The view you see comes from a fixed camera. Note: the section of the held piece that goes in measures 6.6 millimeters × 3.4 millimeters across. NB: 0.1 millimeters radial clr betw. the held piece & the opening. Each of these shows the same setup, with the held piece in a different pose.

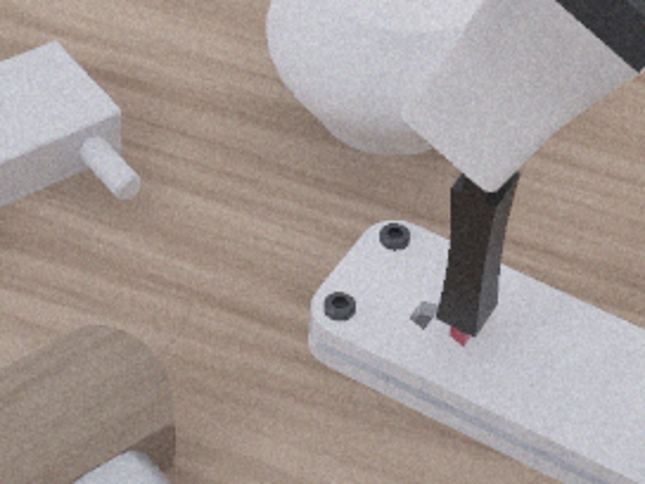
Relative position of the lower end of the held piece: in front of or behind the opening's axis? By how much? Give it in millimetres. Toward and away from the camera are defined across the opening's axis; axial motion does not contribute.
In front, 2.7 mm
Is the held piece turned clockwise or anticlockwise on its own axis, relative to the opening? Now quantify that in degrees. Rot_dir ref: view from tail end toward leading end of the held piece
Clockwise, 1 degree
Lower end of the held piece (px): (463, 331)
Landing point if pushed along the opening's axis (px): (463, 332)
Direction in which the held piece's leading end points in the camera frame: [-0.02, 0.59, 0.80]

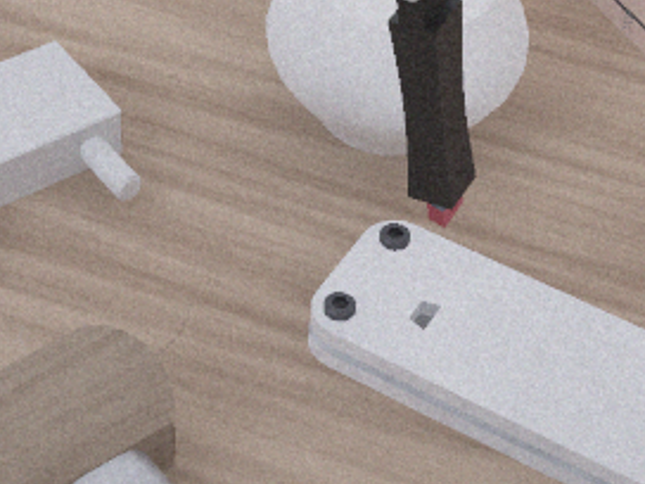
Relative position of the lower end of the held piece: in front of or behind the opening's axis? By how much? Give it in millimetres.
In front, 3.9 mm
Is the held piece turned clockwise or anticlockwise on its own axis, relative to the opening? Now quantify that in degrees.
0 degrees
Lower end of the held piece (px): (444, 213)
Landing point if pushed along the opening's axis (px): (423, 330)
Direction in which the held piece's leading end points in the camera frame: [0.12, 0.68, 0.72]

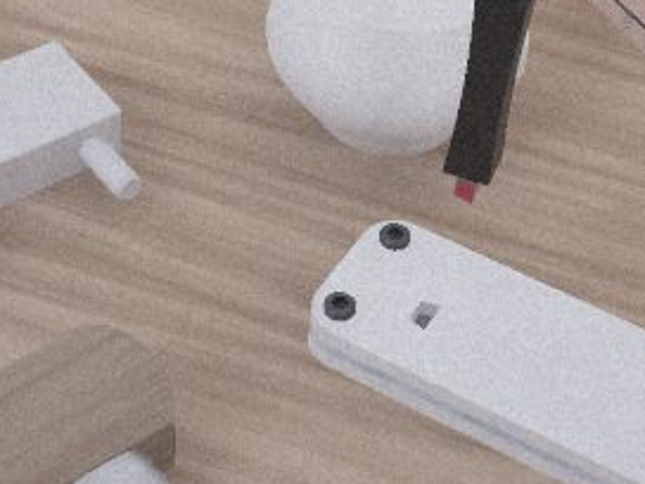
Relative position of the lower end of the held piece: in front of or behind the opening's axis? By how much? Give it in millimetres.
Behind, 2.8 mm
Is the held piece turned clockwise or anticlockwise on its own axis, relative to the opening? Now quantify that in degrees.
Anticlockwise, 9 degrees
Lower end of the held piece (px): (467, 189)
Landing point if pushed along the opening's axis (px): (445, 305)
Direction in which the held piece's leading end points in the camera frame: [-0.09, 0.68, 0.73]

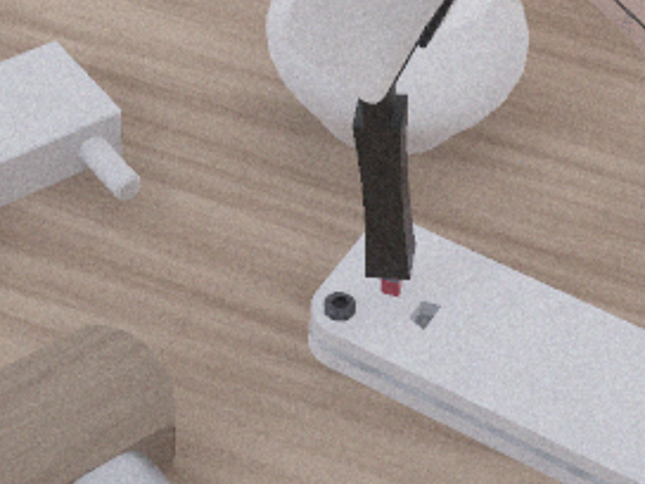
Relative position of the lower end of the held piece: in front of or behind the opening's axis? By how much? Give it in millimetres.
Behind, 2.5 mm
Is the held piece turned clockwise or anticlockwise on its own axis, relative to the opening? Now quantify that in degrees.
Anticlockwise, 21 degrees
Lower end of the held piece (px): (392, 284)
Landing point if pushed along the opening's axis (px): (390, 297)
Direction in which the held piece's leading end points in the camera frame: [0.07, 0.68, 0.73]

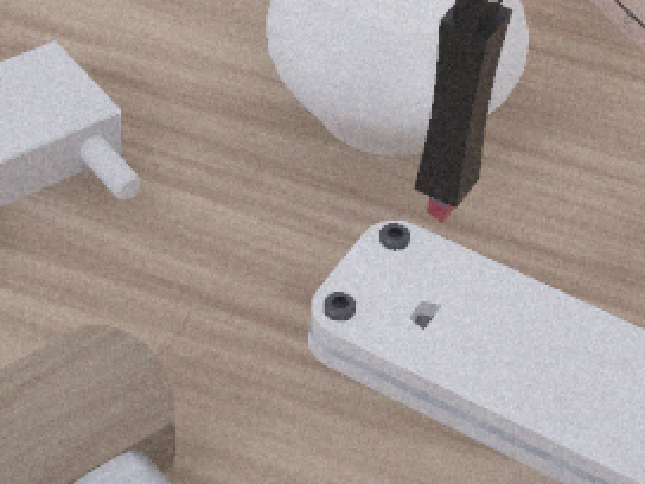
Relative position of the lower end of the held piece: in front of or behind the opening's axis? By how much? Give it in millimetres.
0.0 mm
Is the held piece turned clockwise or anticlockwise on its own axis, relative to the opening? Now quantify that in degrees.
0 degrees
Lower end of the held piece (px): (442, 208)
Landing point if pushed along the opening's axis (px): (424, 313)
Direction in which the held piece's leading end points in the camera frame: [-0.07, 0.65, 0.75]
